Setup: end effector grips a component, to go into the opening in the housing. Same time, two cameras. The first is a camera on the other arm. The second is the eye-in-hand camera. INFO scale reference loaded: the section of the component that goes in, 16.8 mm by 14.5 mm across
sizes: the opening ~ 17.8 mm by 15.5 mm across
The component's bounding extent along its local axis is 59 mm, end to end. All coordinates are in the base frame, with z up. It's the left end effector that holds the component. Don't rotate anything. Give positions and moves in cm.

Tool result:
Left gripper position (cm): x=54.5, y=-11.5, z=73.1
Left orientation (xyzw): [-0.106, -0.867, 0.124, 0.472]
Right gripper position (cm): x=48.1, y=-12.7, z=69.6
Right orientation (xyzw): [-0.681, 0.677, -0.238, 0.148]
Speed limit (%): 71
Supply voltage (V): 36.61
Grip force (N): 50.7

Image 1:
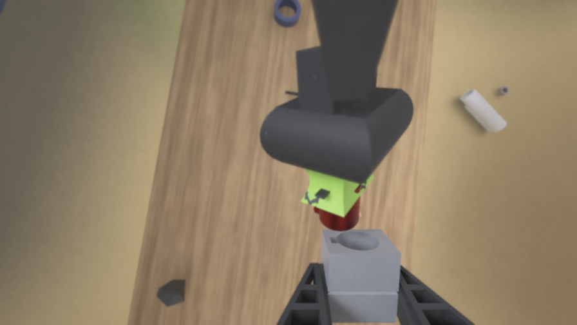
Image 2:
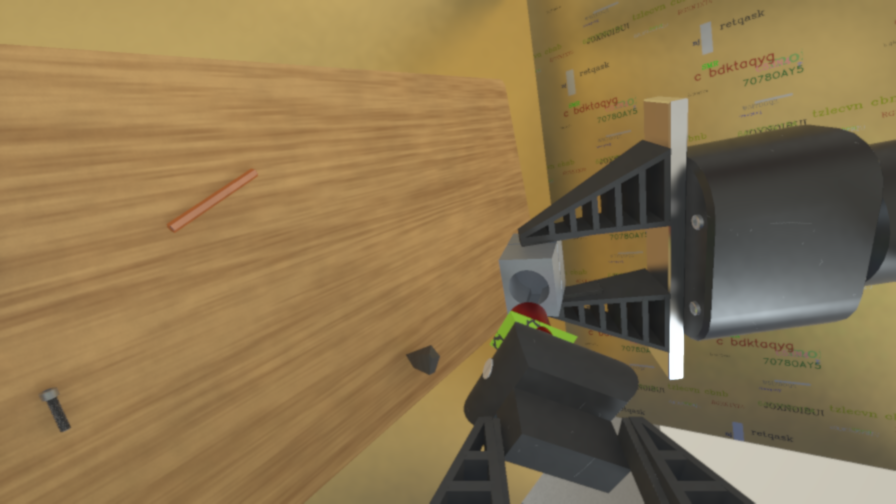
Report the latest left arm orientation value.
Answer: [-0.106, -0.867, 0.124, 0.472]
